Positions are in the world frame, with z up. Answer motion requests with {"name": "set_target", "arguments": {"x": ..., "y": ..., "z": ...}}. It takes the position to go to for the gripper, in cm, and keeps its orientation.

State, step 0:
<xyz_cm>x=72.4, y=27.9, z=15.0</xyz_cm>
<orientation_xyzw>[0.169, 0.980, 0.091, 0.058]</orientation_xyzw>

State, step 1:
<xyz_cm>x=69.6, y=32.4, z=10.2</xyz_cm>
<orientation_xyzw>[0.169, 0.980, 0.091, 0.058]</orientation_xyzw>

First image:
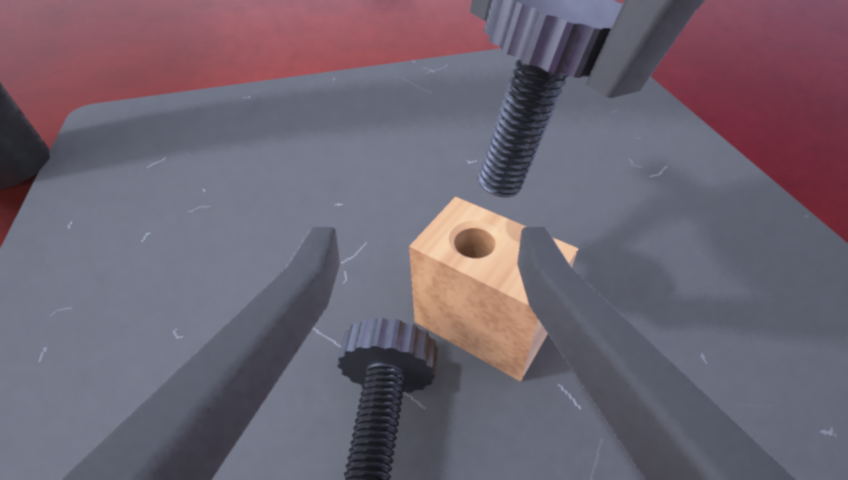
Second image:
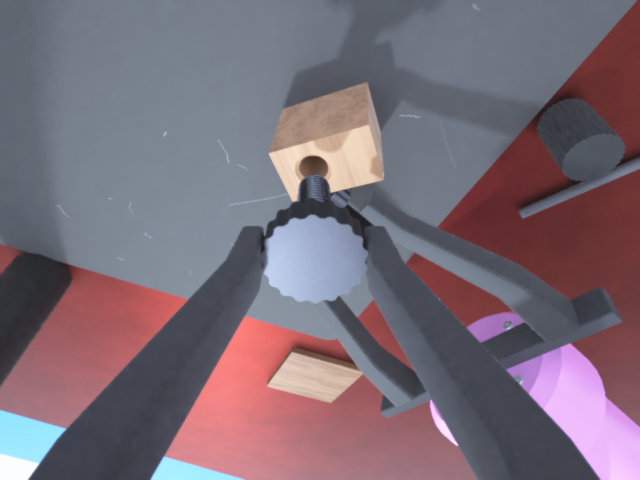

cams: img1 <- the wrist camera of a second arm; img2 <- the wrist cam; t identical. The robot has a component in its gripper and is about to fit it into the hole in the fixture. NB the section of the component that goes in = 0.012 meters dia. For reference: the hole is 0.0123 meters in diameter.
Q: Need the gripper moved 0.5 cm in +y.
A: {"name": "set_target", "arguments": {"x": 69.6, "y": 32.9, "z": 10.2}}

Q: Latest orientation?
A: [0.169, 0.980, 0.091, 0.058]

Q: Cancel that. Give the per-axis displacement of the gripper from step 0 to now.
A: x=-2.8, y=4.5, z=-4.8
